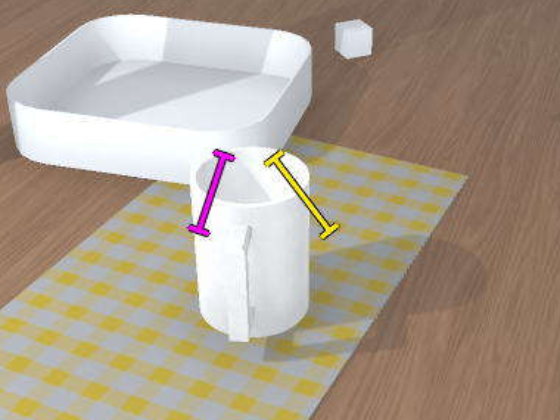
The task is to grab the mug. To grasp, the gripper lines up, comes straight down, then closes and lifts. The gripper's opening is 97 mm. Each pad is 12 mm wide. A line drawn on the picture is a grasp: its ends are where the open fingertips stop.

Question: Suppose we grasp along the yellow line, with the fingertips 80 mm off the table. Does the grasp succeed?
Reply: No.
